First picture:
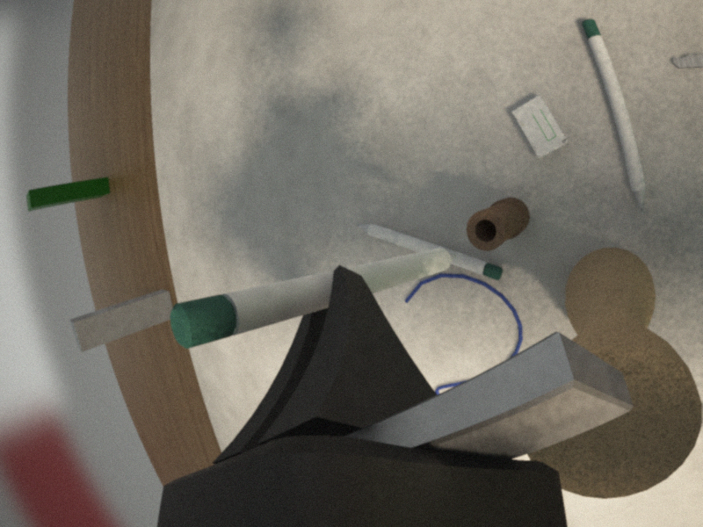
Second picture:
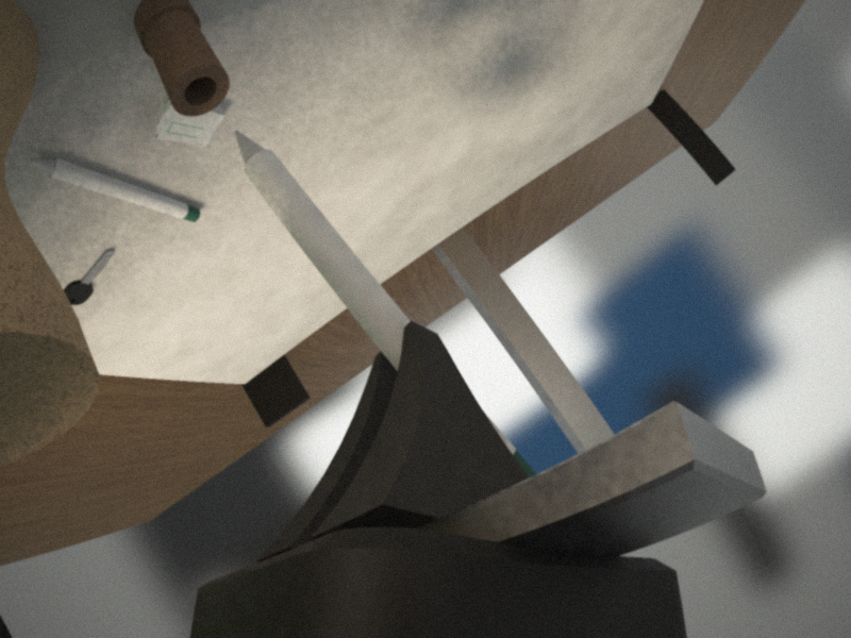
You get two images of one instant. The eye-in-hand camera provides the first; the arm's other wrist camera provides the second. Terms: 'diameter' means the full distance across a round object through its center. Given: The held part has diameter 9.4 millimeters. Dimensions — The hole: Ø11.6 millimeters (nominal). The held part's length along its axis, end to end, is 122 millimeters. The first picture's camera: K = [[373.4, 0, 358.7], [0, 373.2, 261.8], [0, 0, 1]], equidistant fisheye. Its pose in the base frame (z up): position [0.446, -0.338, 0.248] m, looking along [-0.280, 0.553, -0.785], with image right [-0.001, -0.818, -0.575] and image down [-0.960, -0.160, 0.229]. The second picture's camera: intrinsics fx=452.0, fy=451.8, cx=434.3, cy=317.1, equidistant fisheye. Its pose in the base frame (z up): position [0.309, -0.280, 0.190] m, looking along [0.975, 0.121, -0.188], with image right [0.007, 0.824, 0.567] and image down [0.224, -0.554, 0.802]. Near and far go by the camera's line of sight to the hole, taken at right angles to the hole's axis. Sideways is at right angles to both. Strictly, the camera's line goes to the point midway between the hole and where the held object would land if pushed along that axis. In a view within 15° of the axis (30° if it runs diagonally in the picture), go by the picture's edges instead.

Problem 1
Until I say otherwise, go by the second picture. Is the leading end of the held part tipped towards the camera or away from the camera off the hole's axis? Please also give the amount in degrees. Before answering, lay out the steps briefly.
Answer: Leading end at (235, 131)
50 mm back along its center line: (336, 262)
If it were straight, that would be at (317, 267)
The difference has a component of 7.2 px away from the camera
At about 1.75 px/mm, that's 7.2 / 1.75 = 4.1 mm
Its rear end leans asin(4.1 / 50) = 5° that way, so its leading end points towards the camera
So: Towards, 5 degrees

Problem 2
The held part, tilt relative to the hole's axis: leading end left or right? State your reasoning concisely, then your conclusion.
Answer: Leading end at (235, 131)
50 mm back along its center line: (336, 262)
If it were straight, that would be at (317, 267)
The difference has a component of 19.6 px right
At about 4.28 px/mm, that's 19.6 / 4.28 = 4.6 mm
Its rear end leans asin(4.6 / 50) = 5° that way, so its leading end points left
So: Left

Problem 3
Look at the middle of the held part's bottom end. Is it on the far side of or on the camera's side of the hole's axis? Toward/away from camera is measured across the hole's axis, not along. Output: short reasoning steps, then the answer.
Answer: The second picture: leading end at (235, 131), hole at (200, 91)
The first picture: leading end at (455, 255), hole at (485, 230)
Let g be the gap along the axis, d the offset away from the second picture's camera, and s the offset to the right in the second picture
s ≈ 3.5 mm
In the second picture it looks 15.4 mm out along the axis: 0.63 g + 0.78 d - 0.01 s = 15.4
In the first picture it looks 17.0 mm out along the axis: 0.32 g - 0.59 d + 0.74 s = 17.0
Solving: g = 32.7 mm, d = -6.7 mm
So: Camera's side

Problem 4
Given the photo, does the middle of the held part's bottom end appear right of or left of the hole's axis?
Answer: Right

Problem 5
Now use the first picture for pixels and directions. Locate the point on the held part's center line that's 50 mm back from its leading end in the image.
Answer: (389, 273)

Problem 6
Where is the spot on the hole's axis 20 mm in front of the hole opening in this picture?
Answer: (473, 237)

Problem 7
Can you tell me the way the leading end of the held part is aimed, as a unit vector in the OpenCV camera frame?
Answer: [0.64, -0.13, 0.76]

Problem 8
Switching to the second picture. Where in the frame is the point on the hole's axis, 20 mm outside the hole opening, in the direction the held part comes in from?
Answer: (218, 125)

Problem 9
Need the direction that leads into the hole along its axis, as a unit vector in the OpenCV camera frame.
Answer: [-0.57, -0.80, 0.19]

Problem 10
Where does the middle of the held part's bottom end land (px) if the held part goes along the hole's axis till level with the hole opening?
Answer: (202, 72)

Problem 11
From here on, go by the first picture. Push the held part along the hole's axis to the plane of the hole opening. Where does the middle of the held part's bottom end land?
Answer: (477, 242)

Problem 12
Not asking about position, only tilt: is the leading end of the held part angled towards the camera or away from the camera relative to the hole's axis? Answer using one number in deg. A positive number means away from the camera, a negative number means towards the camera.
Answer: -1
